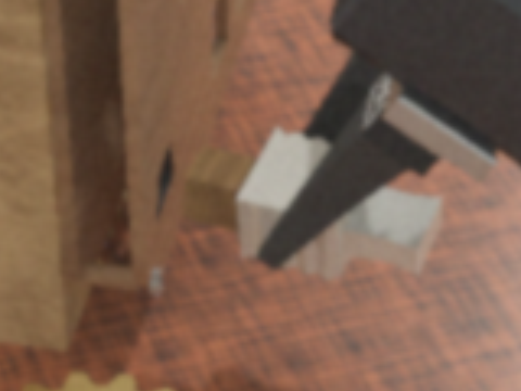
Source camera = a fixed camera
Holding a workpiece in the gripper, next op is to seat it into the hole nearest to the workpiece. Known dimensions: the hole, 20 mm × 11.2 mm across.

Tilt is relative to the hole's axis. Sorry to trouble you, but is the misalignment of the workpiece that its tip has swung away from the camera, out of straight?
Yes
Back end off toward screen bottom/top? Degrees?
Toward screen bottom, 7°
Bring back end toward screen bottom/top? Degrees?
Toward screen top, 7°
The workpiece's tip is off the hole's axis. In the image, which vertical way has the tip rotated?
Up
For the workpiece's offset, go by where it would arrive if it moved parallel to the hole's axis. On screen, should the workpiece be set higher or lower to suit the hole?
lower
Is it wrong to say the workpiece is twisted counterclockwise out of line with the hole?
No
